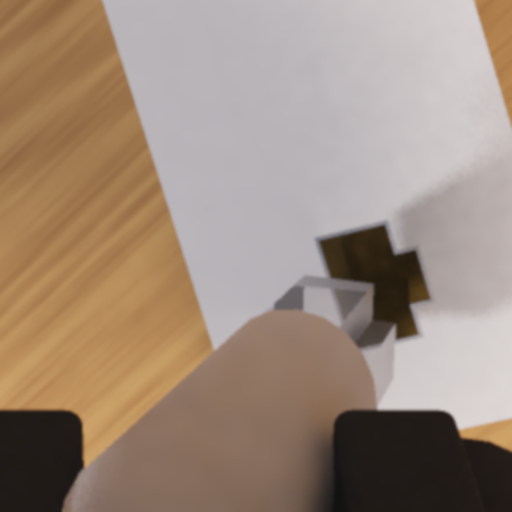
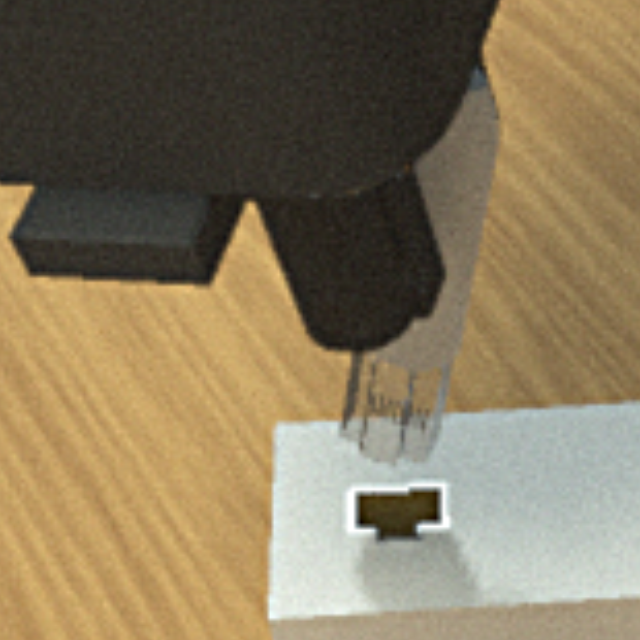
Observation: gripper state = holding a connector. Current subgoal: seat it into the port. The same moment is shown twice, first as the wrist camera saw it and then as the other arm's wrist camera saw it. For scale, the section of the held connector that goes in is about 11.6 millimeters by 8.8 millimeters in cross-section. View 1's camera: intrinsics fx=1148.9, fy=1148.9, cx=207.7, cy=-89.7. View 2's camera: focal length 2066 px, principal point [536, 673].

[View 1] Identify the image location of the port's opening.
[368, 287]
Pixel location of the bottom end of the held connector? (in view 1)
[336, 341]
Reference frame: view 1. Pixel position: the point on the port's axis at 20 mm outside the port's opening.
[368, 388]
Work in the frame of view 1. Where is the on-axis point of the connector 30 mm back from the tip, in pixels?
[242, 462]
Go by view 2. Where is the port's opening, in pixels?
[398, 507]
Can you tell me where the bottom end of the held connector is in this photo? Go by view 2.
[389, 439]
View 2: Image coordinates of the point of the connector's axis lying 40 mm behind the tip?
[436, 162]
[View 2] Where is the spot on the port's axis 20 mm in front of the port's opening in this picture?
[385, 395]
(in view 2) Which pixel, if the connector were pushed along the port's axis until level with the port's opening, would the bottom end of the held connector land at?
[395, 490]
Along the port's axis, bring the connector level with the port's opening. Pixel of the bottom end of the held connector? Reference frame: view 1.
[339, 297]
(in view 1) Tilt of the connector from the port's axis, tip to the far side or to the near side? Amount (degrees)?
far side, 10 degrees
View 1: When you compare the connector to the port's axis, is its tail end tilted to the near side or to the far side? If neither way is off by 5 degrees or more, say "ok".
near side
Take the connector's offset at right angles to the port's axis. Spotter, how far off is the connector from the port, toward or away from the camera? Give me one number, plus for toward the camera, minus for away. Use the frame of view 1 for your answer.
-1.4 mm
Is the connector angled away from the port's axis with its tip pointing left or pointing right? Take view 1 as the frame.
right
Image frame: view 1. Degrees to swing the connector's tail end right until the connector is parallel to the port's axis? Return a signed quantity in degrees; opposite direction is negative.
+11
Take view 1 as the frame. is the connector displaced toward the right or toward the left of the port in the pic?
toward the left
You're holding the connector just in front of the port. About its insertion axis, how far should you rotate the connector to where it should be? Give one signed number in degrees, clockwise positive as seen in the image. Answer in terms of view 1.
-18°
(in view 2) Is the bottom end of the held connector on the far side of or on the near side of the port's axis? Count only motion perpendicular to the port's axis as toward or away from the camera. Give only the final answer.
far side
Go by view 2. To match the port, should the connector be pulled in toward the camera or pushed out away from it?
Pulled in
